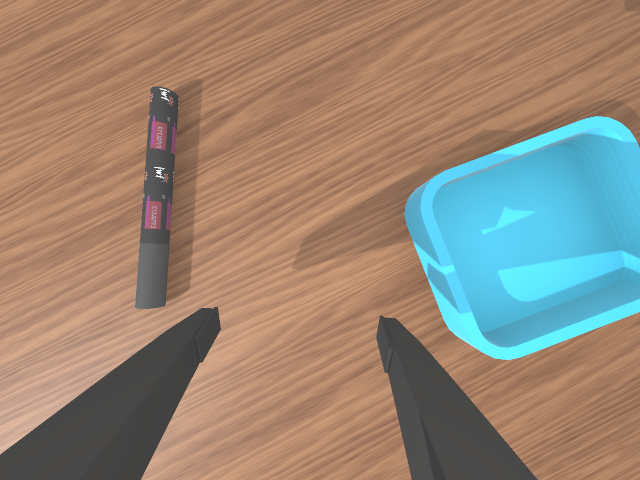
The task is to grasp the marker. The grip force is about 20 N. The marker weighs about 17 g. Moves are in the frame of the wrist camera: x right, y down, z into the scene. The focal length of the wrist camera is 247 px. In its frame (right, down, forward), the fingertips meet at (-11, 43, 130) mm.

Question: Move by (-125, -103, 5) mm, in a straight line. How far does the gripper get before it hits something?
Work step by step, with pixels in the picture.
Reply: Path of the gripper's tip: (298, 322) to (71, 131)
Height above the table: 36 mm to 36 mm
Nothing is in the way.
Answer: All the way
